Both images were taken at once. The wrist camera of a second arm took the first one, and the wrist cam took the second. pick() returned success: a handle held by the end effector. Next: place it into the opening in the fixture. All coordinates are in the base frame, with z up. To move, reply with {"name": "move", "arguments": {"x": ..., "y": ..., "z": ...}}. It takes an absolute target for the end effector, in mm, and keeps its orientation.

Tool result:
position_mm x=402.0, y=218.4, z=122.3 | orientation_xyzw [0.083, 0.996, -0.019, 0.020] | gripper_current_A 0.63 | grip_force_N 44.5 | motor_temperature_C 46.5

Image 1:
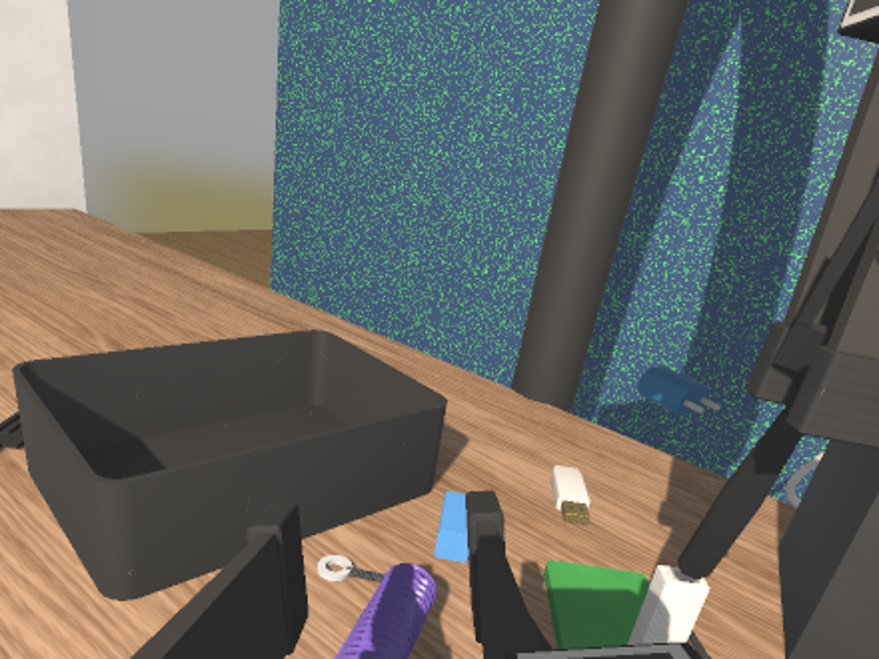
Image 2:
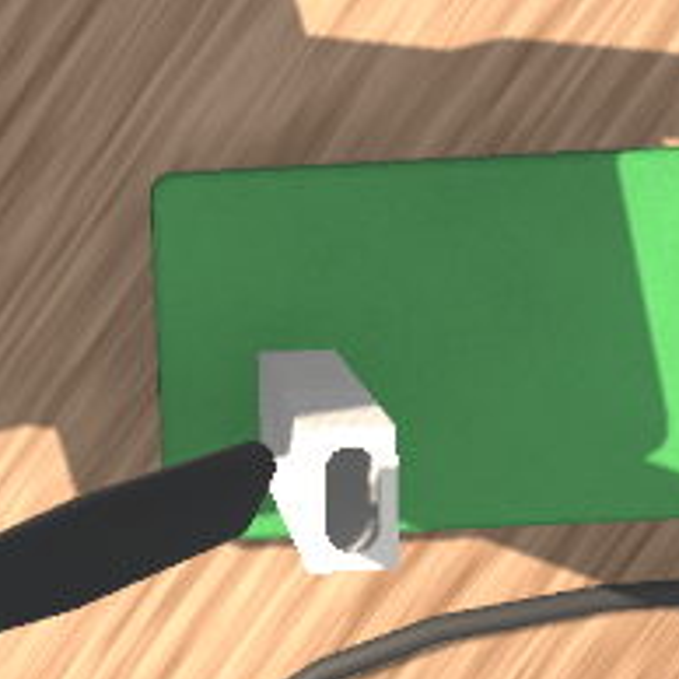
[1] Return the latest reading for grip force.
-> 44.5 N

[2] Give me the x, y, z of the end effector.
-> x=402.0, y=218.4, z=122.3

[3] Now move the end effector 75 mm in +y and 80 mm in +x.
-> {"name": "move", "arguments": {"x": 482.0, "y": 293.4, "z": 122.3}}
